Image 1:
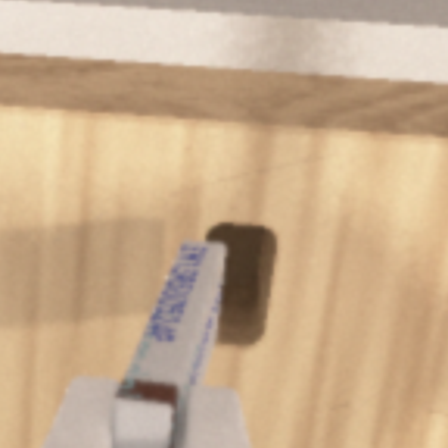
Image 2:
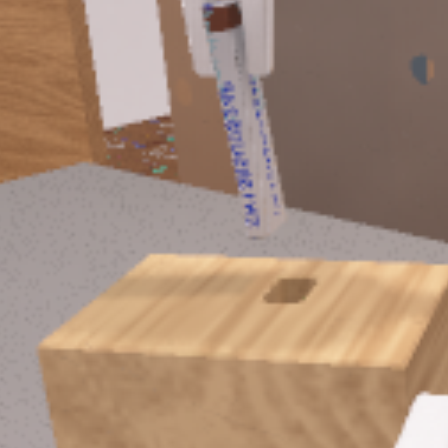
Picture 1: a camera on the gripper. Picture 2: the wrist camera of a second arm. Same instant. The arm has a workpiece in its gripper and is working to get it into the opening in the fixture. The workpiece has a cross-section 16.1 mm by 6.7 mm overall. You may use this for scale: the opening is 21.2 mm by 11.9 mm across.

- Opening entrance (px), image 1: (235, 286)
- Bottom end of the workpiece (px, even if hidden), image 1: (199, 290)
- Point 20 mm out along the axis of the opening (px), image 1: (238, 332)
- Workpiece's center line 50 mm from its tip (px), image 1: (150, 428)
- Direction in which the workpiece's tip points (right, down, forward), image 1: [0.24, -0.45, 0.86]
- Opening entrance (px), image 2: (289, 289)
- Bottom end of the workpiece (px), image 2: (268, 229)
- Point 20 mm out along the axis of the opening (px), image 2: (284, 220)
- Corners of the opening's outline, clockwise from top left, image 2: (280, 275), (320, 277), (299, 303), (258, 301)
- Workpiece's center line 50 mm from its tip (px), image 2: (231, 43)
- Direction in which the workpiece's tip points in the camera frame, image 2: [0.15, 0.88, 0.45]
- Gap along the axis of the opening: 15.7 mm
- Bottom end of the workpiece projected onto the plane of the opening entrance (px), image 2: (273, 282)
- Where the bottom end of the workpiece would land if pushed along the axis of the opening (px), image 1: (199, 257)
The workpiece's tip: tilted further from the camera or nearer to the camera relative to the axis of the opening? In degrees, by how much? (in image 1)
Further, 1°
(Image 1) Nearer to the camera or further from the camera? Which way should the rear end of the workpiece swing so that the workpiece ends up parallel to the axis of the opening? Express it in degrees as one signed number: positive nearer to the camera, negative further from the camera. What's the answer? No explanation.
-1
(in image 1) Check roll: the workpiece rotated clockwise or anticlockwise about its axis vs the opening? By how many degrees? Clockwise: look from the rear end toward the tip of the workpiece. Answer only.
Anticlockwise, 1°
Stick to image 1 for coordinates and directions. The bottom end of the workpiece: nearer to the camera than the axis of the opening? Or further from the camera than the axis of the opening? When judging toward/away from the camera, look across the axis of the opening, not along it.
Nearer
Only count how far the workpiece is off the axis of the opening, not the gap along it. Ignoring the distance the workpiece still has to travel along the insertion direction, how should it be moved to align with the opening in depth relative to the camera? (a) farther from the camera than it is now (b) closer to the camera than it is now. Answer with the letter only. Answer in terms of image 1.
a
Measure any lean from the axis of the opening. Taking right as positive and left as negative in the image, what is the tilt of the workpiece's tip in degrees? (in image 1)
7°
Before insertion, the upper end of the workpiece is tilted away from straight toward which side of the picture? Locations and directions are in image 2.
Left
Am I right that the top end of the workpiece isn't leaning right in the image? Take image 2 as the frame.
Yes
